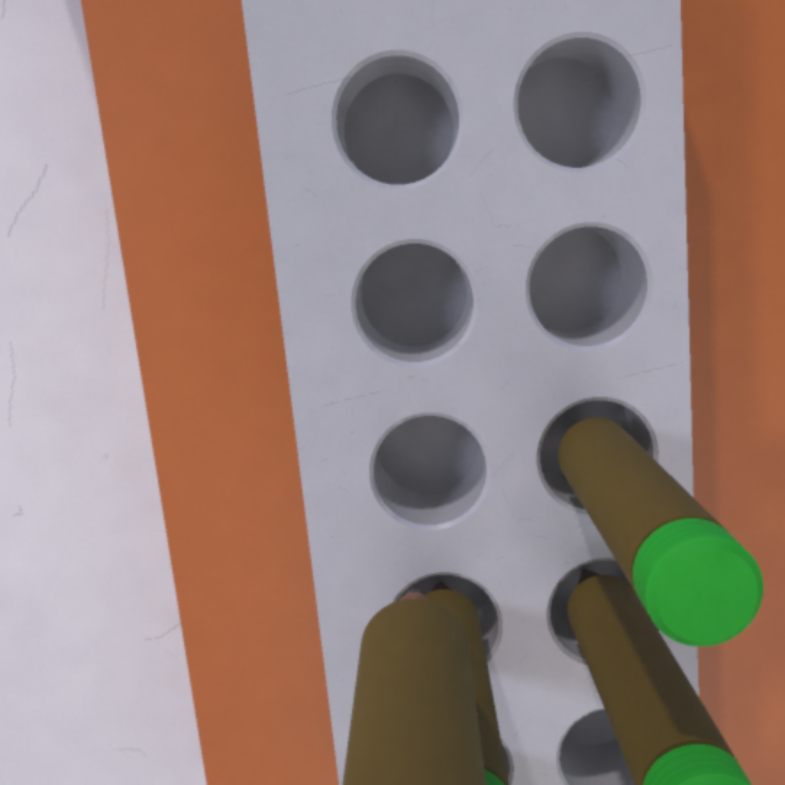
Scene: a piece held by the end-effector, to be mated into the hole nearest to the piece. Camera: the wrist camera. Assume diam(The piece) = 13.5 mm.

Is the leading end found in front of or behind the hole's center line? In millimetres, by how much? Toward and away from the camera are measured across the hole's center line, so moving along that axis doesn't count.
behind, 8.4 mm

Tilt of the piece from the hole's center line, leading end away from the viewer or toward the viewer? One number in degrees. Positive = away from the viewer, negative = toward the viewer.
1

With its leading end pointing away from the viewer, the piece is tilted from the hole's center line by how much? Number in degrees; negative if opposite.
1

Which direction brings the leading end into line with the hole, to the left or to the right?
right

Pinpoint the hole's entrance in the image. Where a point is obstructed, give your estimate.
(430, 472)

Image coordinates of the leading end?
(414, 593)

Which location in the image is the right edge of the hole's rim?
(486, 469)

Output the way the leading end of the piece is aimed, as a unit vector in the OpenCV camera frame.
[0.00, -0.22, 0.98]

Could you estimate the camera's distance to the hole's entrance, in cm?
17.6 cm

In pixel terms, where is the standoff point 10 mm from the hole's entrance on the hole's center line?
(431, 487)

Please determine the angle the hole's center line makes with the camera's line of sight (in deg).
15°

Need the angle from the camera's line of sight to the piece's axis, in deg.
21°

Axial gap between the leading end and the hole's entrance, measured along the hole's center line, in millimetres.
Hard to tell from nearly end-on: probably 32 to 51 mm. A side view would settle it.

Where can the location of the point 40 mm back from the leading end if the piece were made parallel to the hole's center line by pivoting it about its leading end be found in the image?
(417, 734)

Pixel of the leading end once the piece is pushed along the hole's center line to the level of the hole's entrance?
(412, 517)

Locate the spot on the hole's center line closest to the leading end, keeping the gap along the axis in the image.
(435, 537)
